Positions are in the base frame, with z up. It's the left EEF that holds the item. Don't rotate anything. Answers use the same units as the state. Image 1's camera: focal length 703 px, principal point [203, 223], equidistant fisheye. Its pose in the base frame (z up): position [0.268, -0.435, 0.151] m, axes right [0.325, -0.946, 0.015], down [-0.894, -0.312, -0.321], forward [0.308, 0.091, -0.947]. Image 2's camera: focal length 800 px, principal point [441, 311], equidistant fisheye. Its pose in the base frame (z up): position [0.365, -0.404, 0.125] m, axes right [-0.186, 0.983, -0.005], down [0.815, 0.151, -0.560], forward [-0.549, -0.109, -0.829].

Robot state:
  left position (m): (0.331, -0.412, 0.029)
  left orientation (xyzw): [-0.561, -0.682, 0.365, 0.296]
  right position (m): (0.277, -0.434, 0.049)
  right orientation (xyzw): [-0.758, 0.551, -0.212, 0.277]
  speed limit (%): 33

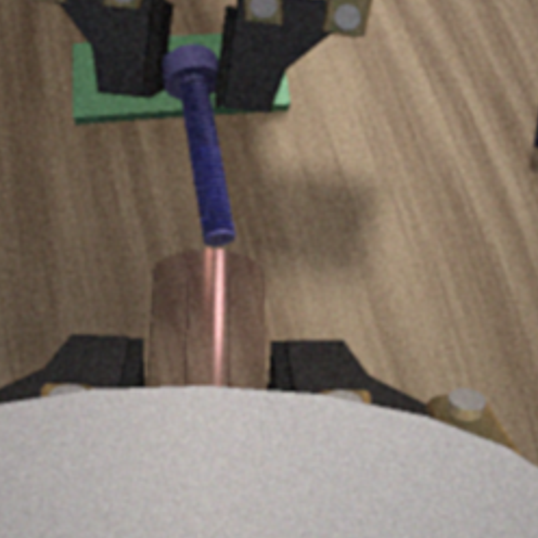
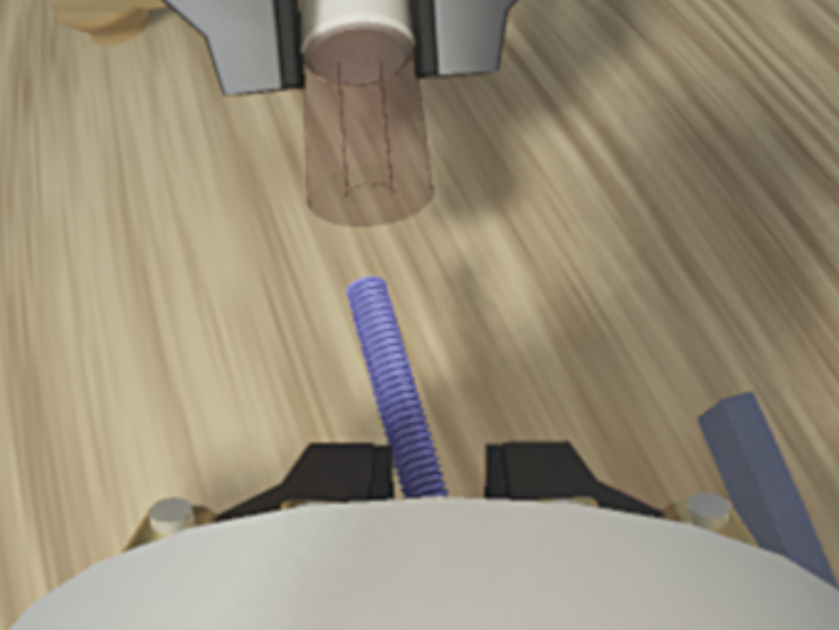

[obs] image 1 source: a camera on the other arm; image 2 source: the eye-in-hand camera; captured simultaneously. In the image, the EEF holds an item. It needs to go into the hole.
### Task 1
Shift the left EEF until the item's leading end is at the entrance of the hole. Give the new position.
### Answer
(0.322, -0.413, 0.038)
